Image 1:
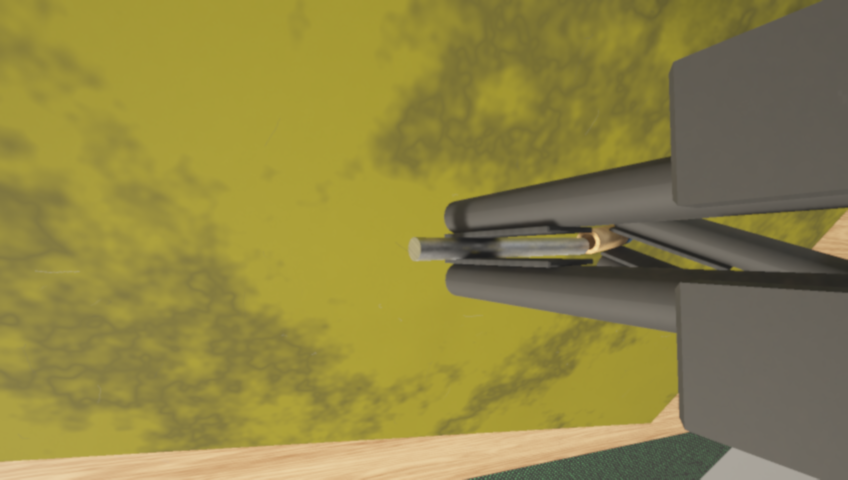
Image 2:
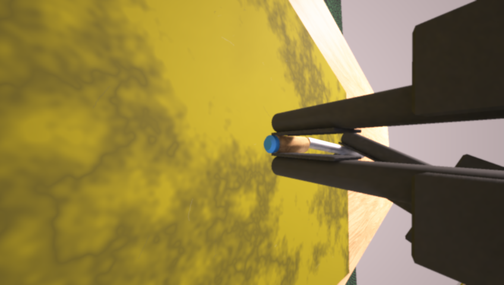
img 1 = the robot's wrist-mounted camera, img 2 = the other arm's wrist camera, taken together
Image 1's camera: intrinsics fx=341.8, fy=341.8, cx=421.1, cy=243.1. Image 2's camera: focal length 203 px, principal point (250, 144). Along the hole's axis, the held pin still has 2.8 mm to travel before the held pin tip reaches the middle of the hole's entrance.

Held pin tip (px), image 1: (581, 245)
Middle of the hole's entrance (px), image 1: (587, 241)
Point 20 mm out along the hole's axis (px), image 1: (554, 249)
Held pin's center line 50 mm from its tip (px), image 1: (480, 247)
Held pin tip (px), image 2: (305, 142)
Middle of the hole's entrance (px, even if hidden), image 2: (303, 144)
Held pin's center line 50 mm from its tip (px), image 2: (347, 151)
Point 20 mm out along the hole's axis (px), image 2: (324, 145)
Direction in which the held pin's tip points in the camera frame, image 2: [-0.78, -0.13, -0.62]
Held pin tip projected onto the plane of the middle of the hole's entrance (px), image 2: (302, 142)
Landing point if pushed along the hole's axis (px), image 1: (585, 244)
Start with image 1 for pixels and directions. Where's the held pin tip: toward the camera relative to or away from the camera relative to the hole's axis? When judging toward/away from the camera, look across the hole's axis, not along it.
Away
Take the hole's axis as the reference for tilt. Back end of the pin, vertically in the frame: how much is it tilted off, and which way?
7°, up
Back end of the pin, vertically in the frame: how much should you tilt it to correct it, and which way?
7°, down
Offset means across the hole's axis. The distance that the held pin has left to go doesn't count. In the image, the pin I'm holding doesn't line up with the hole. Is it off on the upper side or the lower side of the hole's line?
lower
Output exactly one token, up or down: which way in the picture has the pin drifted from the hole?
down
